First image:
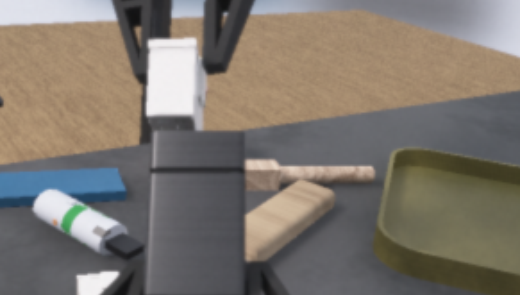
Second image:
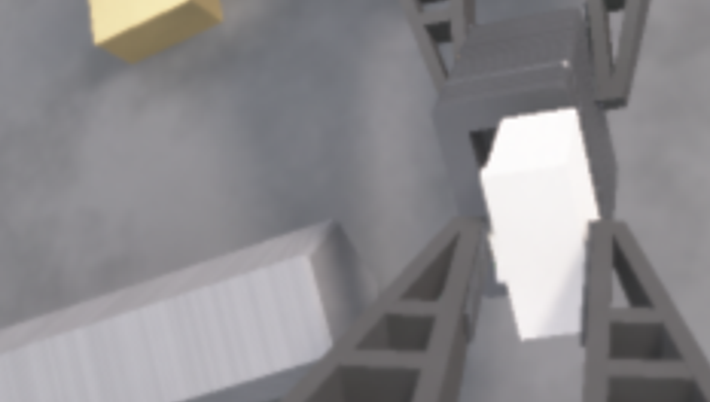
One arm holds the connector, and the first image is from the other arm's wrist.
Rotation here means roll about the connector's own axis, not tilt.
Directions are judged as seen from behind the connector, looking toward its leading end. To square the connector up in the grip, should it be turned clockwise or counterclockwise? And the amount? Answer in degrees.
10.9° clockwise

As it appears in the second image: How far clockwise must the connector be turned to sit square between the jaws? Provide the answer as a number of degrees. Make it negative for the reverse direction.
10.9
